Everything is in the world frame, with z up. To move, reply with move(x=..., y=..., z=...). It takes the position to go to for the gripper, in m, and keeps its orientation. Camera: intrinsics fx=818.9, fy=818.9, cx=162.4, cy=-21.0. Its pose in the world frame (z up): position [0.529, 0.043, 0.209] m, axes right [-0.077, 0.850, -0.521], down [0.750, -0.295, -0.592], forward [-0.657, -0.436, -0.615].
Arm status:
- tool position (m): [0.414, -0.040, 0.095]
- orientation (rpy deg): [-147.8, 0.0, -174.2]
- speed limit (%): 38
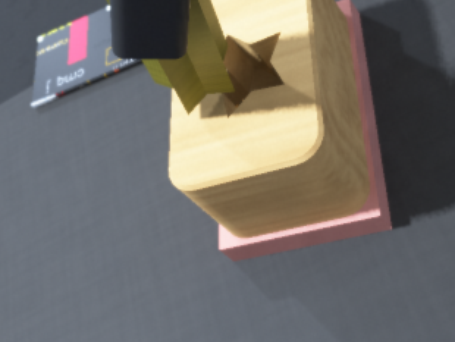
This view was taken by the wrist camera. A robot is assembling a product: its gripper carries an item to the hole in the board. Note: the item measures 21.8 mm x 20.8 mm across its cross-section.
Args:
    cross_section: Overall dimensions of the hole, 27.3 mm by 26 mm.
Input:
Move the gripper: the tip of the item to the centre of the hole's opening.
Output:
move(x=0.413, y=-0.029, z=0.091)
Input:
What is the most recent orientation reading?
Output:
[-147.8, 0.0, -174.2]
